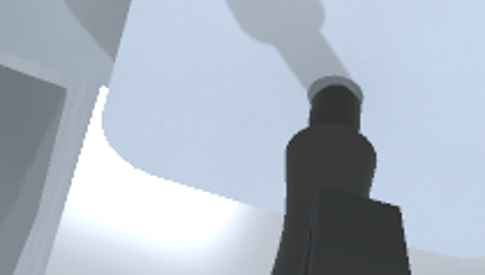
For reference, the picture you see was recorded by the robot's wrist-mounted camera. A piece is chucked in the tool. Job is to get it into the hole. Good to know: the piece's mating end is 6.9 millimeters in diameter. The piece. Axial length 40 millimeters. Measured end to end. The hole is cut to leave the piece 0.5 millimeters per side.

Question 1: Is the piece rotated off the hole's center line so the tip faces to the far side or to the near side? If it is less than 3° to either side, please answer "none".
far side

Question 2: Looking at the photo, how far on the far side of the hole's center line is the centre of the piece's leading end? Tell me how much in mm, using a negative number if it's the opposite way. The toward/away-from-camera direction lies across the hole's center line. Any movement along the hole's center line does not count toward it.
0

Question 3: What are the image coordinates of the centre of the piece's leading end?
(336, 97)

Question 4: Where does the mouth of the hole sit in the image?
(335, 96)

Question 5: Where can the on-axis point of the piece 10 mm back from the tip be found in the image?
(332, 141)

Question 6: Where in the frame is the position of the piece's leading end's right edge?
(353, 99)

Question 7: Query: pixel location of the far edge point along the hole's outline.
(333, 116)

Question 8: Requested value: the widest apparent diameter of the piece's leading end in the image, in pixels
34

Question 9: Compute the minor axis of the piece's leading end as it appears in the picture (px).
27

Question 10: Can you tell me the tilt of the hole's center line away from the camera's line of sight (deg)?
41.8

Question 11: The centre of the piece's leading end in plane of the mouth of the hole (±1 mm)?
yes

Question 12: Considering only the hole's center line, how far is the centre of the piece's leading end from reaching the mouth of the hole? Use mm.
0 mm

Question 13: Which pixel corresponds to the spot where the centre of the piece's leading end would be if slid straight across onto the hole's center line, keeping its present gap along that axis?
(335, 98)

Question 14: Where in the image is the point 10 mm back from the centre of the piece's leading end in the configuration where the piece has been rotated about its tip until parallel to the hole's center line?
(332, 147)

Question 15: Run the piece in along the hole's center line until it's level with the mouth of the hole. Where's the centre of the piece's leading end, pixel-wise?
(337, 96)
